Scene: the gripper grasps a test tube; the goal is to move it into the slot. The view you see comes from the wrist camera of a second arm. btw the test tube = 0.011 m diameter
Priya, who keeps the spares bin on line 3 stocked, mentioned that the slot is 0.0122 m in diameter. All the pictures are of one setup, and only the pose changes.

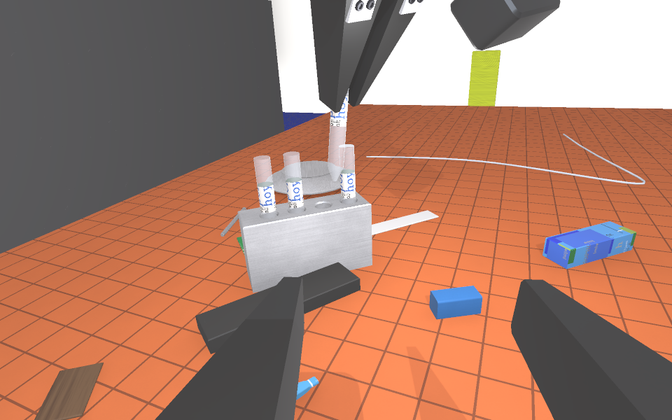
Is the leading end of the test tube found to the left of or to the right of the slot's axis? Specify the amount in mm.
Right, 9 mm
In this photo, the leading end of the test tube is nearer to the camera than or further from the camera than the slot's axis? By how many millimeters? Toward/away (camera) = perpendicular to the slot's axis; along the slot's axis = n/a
Nearer, 10 mm
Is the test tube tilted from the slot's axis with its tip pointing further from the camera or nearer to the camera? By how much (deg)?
Nearer, 5°

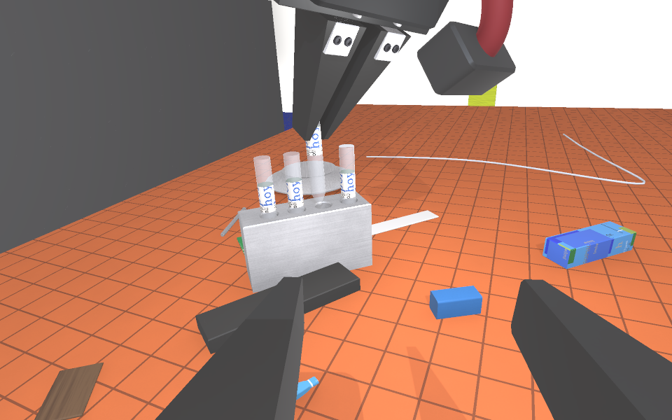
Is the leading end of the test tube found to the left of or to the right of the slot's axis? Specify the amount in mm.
Left, 3 mm
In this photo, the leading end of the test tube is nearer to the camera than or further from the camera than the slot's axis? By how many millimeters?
Nearer, 3 mm
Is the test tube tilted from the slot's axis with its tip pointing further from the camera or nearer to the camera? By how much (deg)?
Nearer, 1°

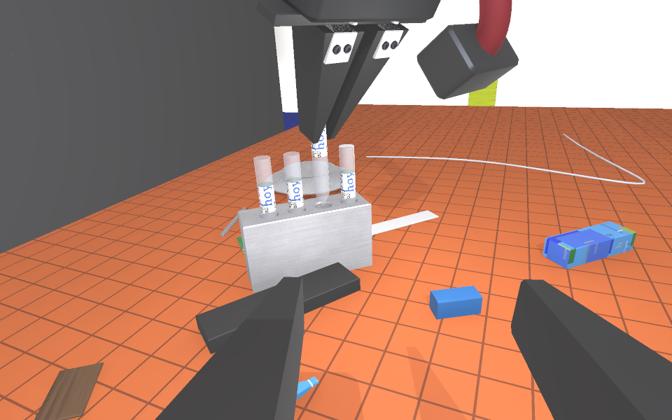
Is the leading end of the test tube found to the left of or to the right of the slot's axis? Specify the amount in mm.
0 mm
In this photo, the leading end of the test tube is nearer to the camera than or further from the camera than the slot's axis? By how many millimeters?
0 mm
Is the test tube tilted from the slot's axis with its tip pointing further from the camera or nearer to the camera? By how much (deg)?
0°

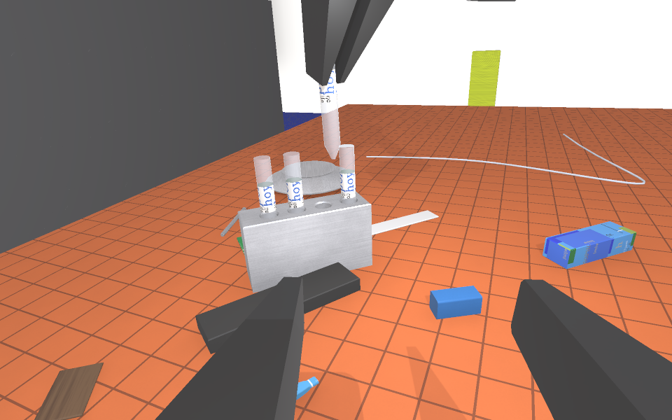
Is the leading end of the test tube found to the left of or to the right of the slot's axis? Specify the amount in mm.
Right, 9 mm
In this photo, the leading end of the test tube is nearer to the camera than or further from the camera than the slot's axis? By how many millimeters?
Nearer, 10 mm
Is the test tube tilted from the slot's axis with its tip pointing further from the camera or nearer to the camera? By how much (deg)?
Nearer, 2°

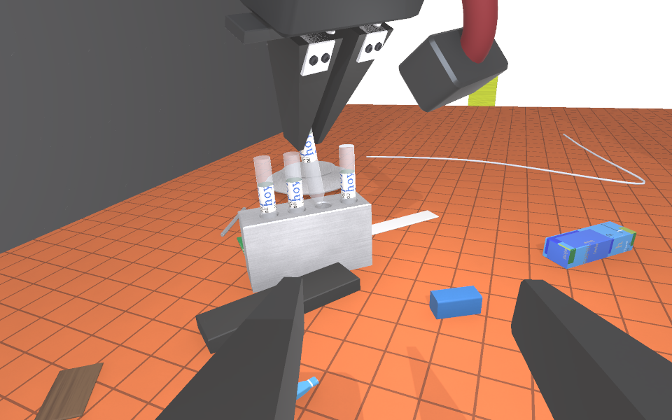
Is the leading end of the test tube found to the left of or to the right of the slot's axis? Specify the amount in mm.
Left, 3 mm
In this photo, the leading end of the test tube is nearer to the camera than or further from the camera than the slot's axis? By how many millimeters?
Nearer, 1 mm
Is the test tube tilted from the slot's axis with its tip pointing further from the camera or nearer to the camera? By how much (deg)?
Further, 9°

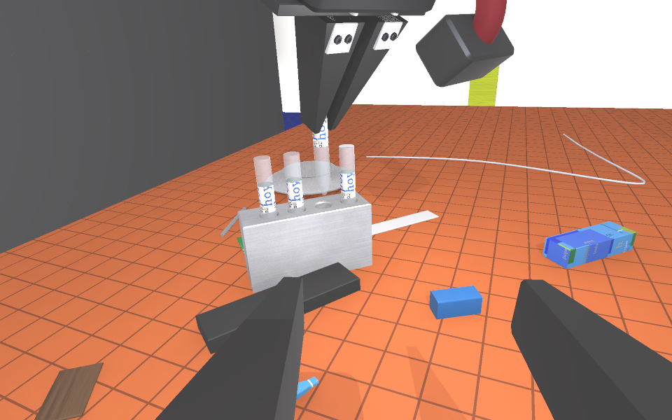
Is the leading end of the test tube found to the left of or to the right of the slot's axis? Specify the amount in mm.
Right, 1 mm
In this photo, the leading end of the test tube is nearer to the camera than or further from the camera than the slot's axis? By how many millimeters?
Further, 9 mm
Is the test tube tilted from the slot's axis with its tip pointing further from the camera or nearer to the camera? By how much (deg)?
0°

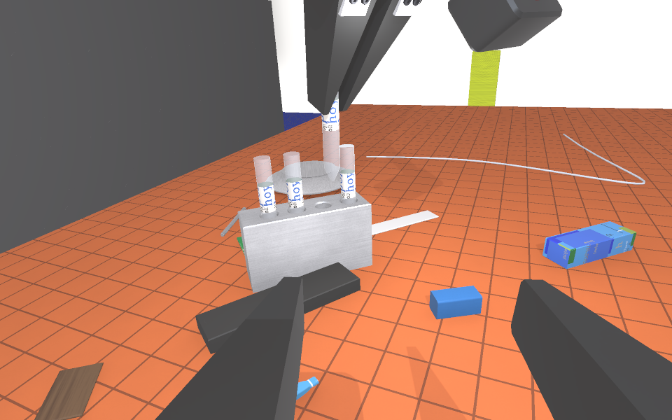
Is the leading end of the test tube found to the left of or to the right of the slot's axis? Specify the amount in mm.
Right, 8 mm
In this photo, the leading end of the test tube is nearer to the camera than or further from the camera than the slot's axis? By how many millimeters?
Nearer, 10 mm
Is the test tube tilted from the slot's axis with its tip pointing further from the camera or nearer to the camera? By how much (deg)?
Further, 9°

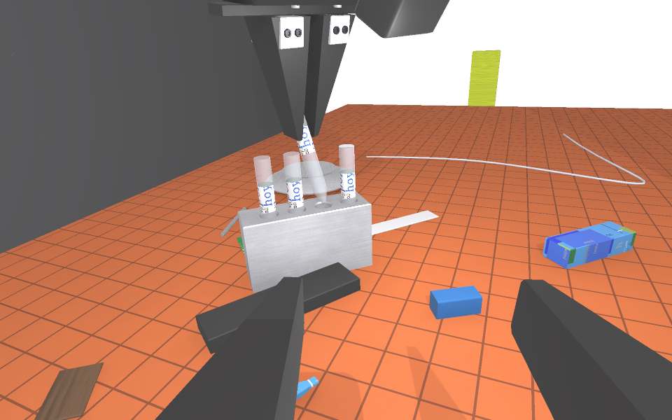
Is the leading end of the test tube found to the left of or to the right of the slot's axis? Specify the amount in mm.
Right, 1 mm
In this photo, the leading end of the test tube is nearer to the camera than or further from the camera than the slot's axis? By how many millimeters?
Further, 3 mm
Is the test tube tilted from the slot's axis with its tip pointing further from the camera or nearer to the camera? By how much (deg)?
Nearer, 14°
